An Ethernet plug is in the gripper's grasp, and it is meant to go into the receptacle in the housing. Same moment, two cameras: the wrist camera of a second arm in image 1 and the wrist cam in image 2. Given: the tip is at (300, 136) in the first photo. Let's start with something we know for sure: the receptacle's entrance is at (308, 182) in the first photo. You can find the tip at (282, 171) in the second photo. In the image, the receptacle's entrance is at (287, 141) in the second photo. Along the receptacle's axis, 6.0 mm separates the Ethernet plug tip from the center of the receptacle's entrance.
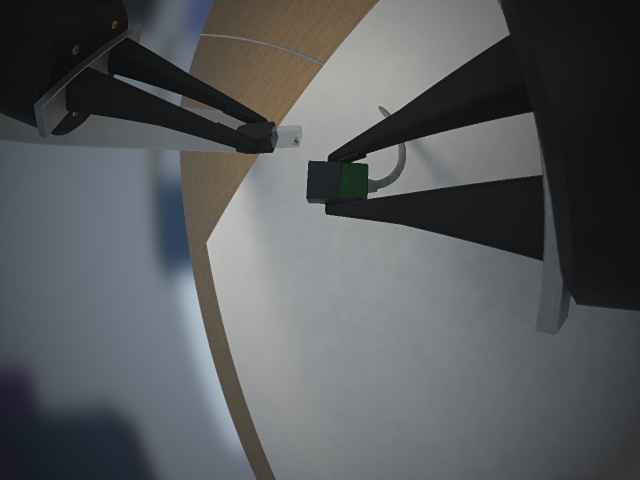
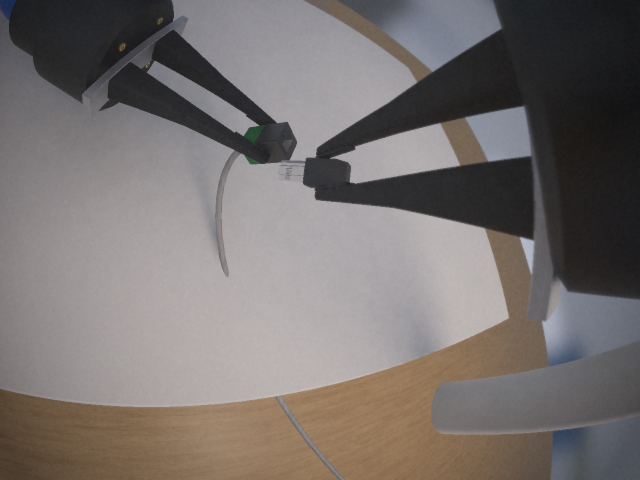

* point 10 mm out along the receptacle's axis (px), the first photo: (289, 182)
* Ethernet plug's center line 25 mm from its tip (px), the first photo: (257, 137)
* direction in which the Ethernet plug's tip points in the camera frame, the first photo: [0.99, 0.05, -0.16]
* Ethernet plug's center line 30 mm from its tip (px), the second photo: (334, 174)
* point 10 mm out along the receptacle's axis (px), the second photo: (302, 140)
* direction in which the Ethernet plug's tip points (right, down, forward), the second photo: [-0.95, -0.13, 0.29]
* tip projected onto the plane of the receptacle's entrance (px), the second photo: (273, 171)
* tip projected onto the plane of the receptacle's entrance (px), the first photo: (311, 136)

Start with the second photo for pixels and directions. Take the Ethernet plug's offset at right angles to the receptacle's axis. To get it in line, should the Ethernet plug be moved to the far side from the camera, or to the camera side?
To the far side from the camera, 19.3 mm.

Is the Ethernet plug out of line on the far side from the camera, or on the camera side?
On the camera side, 19.3 mm.

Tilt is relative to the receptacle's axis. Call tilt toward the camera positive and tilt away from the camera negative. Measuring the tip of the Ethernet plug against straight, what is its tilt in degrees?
+4°

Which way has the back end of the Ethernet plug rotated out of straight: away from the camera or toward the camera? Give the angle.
Away from the camera, 4°

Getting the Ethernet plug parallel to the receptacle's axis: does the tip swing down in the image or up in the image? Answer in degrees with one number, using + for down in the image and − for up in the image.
5

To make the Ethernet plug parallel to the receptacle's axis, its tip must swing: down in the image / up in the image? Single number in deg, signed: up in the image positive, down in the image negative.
-5

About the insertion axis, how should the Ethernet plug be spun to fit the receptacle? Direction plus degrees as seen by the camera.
CW 31°

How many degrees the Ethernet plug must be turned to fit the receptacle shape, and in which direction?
31° clockwise

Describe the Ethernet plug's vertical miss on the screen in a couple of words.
Too far down

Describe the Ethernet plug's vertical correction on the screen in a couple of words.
Move it up

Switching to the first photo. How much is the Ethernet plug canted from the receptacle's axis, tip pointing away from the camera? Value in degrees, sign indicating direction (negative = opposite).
-7

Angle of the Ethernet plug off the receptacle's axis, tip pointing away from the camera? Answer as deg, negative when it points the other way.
-7
